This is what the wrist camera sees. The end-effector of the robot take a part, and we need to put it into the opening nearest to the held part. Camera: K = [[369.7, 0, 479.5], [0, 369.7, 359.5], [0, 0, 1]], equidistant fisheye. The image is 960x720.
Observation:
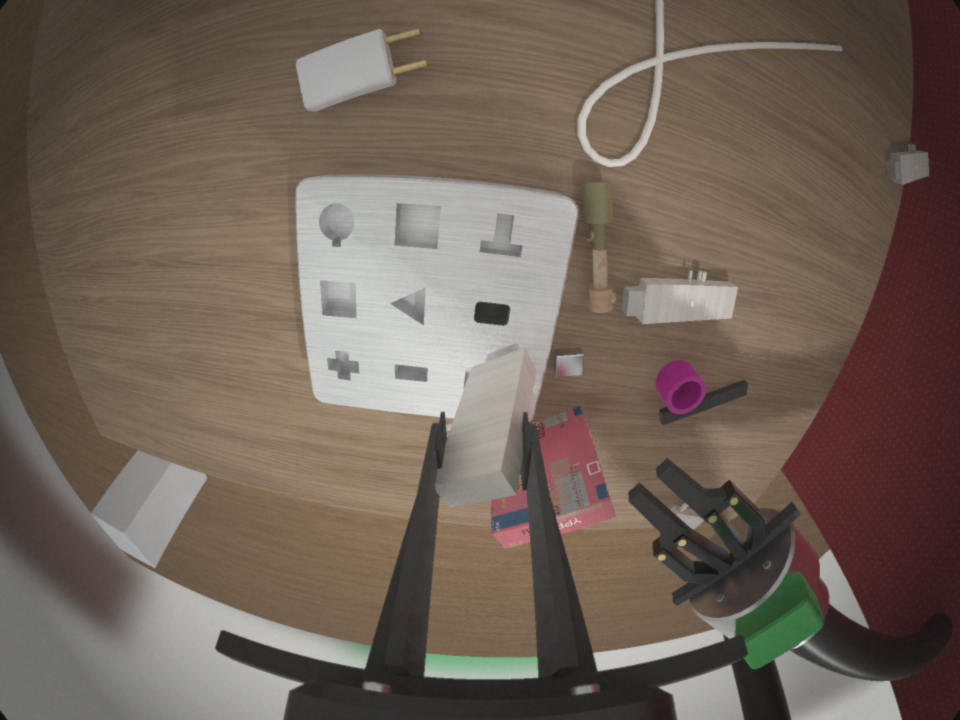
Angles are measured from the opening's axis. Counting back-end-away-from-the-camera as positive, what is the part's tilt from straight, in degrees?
-2 degrees
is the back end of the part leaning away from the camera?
no
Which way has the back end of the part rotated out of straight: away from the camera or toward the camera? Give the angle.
Toward the camera, 2°
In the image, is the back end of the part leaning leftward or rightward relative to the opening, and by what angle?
Leftward, 9°
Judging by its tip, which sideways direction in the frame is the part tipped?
Right
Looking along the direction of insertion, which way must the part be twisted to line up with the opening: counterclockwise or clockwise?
clockwise
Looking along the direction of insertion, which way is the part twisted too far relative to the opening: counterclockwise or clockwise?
counterclockwise
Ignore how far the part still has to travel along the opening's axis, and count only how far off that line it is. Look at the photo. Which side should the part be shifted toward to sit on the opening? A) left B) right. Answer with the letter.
A
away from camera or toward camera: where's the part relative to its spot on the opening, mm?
away from camera, 8.4 mm
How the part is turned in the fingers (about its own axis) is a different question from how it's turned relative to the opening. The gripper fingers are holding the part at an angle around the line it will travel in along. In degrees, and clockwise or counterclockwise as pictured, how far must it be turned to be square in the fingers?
27 degrees, clockwise
